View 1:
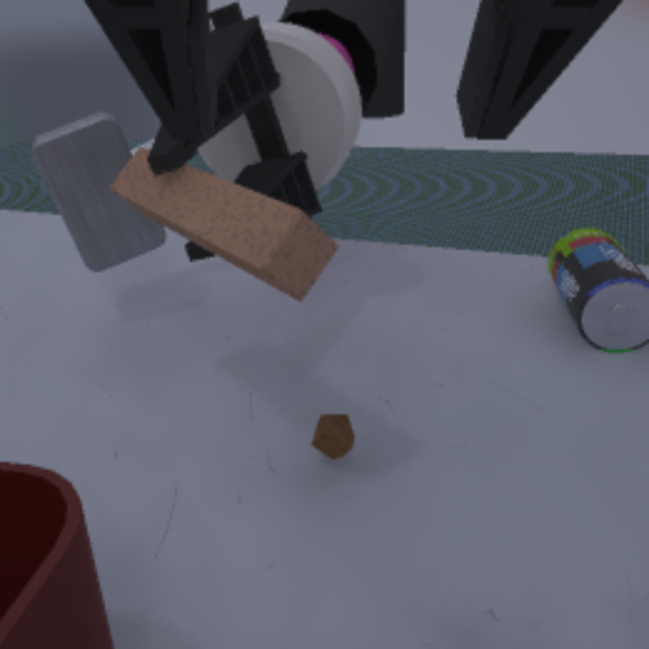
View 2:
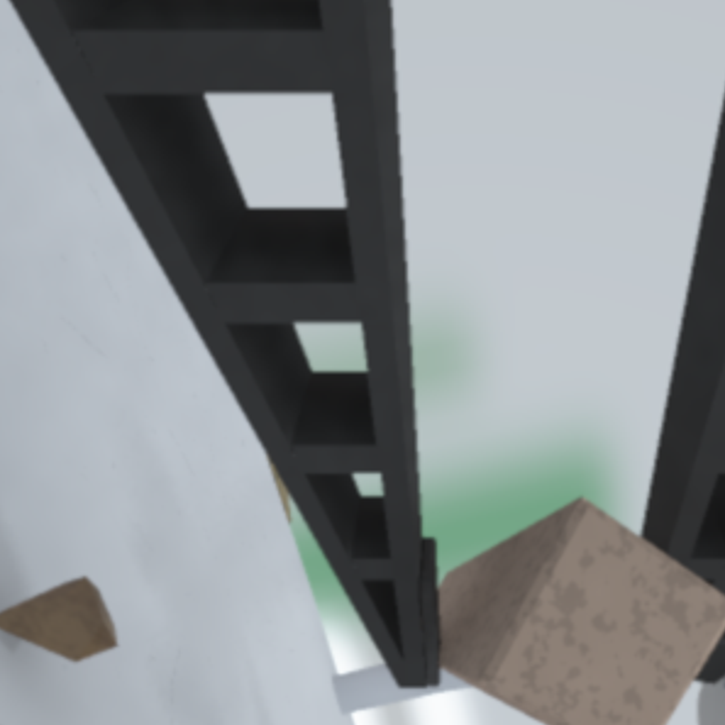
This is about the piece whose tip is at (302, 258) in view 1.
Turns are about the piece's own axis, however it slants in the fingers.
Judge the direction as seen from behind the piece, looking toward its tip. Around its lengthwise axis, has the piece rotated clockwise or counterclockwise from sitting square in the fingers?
Clockwise
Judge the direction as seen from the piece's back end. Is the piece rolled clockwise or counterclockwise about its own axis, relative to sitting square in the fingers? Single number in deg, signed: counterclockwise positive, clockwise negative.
-30
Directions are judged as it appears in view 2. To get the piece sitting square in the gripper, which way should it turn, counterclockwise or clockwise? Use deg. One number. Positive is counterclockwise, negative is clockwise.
30
